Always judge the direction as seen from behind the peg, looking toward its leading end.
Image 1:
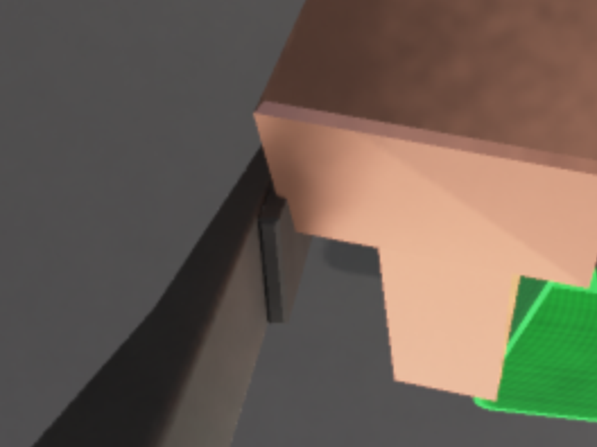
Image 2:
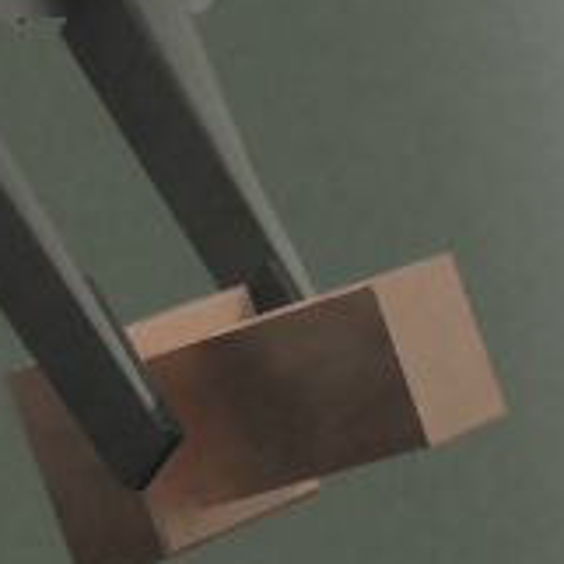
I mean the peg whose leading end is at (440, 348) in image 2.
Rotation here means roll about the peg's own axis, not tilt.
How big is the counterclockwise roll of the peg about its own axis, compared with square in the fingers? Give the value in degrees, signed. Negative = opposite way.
-12
